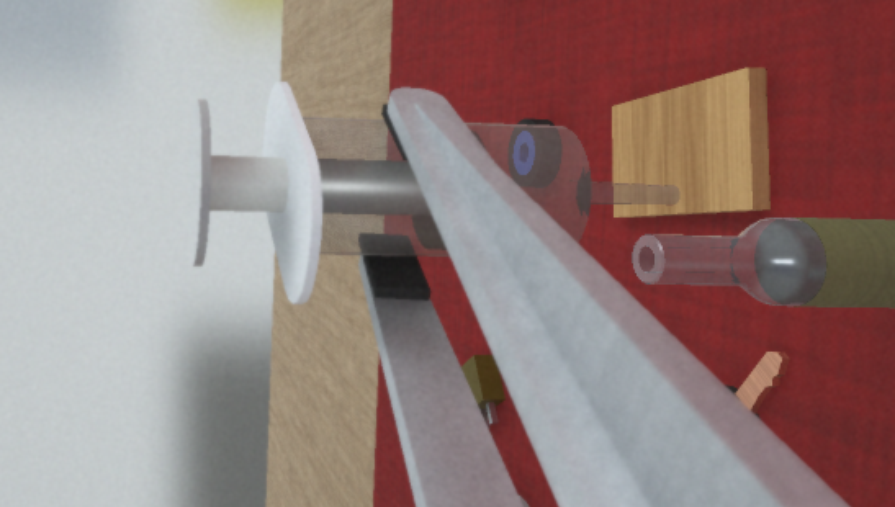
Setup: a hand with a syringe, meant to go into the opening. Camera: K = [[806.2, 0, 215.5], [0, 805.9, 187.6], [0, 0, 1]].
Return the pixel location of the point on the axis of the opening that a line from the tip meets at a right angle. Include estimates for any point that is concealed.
(597,258)
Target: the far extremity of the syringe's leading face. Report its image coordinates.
(667,195)
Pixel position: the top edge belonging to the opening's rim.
(646,246)
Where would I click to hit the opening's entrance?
(646,259)
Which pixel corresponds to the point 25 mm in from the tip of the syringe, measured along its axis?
(538,191)
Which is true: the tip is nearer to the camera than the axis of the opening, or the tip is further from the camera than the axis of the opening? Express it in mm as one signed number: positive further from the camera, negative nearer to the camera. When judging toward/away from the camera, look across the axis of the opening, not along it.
-23.2
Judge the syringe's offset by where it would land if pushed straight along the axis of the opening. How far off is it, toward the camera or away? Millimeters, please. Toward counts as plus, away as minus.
+23.2 mm
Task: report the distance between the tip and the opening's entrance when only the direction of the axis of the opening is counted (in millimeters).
10.7 mm
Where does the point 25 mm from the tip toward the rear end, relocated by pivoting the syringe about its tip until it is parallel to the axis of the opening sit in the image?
(538,191)
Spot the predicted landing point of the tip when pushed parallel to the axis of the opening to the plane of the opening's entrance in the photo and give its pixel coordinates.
(729,196)
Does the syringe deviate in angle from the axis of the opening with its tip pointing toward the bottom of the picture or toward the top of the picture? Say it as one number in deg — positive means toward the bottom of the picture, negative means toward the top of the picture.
0
